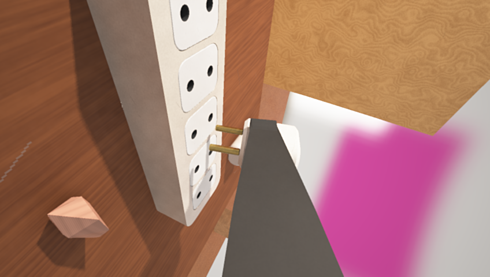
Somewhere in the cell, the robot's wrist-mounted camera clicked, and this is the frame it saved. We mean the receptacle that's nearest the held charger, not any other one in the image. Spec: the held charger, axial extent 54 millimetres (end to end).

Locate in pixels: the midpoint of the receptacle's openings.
[202, 125]
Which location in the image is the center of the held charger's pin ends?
[212, 136]
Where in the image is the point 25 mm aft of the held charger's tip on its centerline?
[251, 143]
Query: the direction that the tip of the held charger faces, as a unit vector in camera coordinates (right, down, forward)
[-0.99, -0.17, -0.01]
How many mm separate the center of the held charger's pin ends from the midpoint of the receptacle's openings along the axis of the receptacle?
7.1 mm
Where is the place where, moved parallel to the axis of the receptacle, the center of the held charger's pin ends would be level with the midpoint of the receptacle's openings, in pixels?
[203, 133]
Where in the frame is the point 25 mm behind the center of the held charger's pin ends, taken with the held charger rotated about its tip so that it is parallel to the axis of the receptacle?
[248, 150]
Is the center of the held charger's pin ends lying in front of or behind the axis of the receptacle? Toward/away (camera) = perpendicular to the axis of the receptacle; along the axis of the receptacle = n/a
Behind
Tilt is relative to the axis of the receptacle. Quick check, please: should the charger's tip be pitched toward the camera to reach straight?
No
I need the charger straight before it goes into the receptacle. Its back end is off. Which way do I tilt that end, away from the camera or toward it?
Toward the camera.
